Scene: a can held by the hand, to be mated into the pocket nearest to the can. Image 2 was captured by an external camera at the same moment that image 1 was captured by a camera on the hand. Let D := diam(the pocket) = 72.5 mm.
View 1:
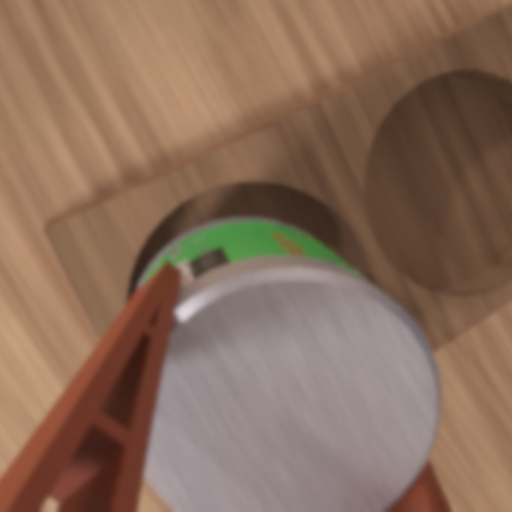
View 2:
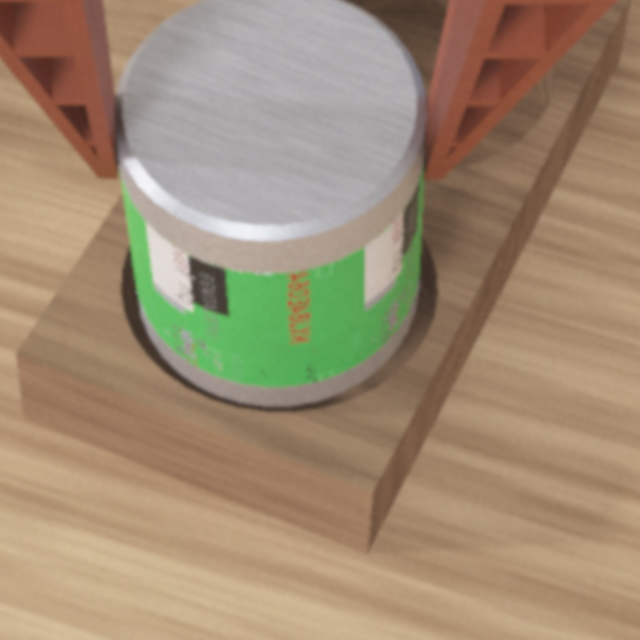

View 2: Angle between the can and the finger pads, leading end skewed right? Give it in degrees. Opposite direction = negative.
2
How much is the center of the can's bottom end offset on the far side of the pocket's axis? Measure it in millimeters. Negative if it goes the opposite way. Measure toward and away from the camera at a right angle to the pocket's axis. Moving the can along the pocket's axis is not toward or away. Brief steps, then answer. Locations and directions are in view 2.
View 2: leading end at [278, 288], pocket at [279, 282]
View 1: leading end at [245, 325], pocket at [255, 305]
Let g be the gap along the axis, d the offset away from view 2's camera, and s the offset to the right in view 2
s ≈ -0.3 mm
In view 2 it looks -1.3 mm out along the axis: 0.62 g + 0.78 d = -1.3
In view 1 it looks 6.0 mm across the axis (down is positive): -1.0 d - 0.01 s = 6.0
Solving: g = 5.4 mm, d = -6.0 mm
Final answer: -6.0
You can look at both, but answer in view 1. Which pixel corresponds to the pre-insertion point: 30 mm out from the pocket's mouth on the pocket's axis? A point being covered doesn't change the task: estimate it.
[284, 328]
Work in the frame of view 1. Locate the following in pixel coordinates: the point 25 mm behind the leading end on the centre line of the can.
[258, 352]
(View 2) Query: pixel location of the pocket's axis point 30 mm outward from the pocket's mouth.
[282, 197]
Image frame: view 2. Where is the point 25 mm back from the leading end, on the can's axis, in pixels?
[275, 227]
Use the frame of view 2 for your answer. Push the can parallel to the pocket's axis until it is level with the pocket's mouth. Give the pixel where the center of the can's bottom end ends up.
[277, 303]
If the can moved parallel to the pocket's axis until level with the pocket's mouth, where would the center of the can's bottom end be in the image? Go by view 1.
[241, 321]
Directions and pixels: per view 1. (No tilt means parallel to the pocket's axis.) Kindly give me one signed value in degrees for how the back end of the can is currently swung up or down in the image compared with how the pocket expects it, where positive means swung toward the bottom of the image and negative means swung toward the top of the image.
+3°
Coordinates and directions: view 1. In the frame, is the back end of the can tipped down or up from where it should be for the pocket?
down
